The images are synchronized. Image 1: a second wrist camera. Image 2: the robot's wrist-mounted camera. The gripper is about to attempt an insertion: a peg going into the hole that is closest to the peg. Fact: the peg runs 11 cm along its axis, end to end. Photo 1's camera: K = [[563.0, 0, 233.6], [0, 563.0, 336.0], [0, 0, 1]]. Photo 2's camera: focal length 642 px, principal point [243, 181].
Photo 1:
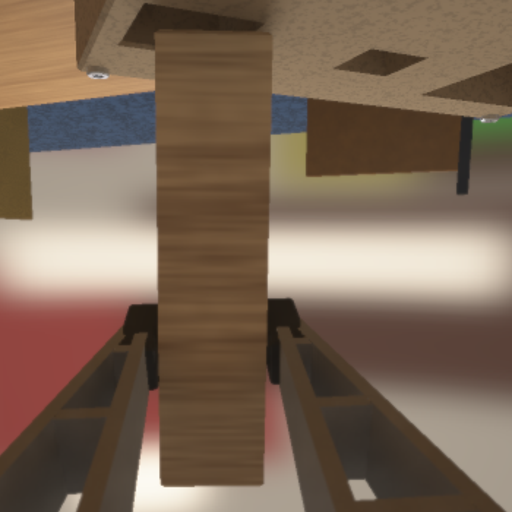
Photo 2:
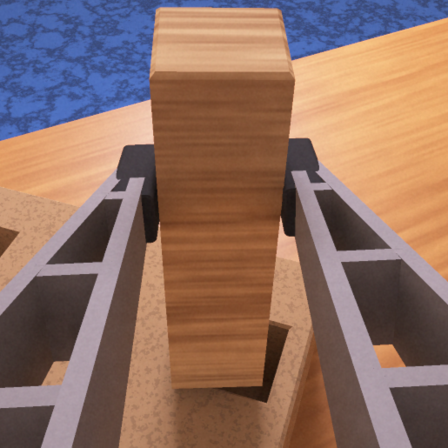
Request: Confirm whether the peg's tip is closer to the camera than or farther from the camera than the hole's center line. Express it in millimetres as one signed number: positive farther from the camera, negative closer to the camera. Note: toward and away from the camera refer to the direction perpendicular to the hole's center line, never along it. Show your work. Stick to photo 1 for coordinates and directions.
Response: Photo 1: tip at [214, 48], hole at [187, 34]
Photo 2: tip at [216, 350], hole at [237, 351]
Let g be the gap along the axis, d the offset away from photo 1's camera, and s the offset to the right in photo 1
s ≈ 6.7 mm
In photo 1 it looks 2.9 mm out along the axis: 0.95 g + 0.32 d - 0.01 s = 2.9
In photo 2 it looks -0.1 mm out along the axis: 0.54 g + 0.84 d - 0.06 s = -0.1
Solving: g = 3.8 mm, d = -2.1 mm
So: -2.1
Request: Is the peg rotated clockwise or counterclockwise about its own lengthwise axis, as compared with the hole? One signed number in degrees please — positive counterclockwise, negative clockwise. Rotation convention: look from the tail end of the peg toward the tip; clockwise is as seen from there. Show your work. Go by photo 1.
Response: Across its tip, its midline runs from [164, 47] to [263, 50]
Matched to the hole, that would run from [166, 41] to [258, 55]
So it's rolled about 20° counterclockwise
So: 20
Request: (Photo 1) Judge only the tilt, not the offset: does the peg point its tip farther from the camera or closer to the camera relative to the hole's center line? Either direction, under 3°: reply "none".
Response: none
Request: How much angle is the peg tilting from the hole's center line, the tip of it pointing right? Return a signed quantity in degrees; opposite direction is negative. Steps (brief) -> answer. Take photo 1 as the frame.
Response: Tip at [214, 48]
50 mm back along its center line: [213, 252]
If it were straight, that would be at [213, 252]
The difference has a component of 0.7 px left
At about 3.8 px/mm, that's 0.7 / 3.8 = 0.2 mm
Its tail end leans asin(0.2 / 50) = 0° that way
So: 0
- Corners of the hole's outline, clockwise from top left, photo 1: [145, 4], [260, 23], [219, 58], [121, 44]
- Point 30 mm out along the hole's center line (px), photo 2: [239, 292]
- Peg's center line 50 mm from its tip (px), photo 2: [217, 242]
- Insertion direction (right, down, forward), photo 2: [-0.03, 0.74, 0.67]
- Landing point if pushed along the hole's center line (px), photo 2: [216, 357]
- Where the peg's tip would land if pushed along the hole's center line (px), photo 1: [214, 32]
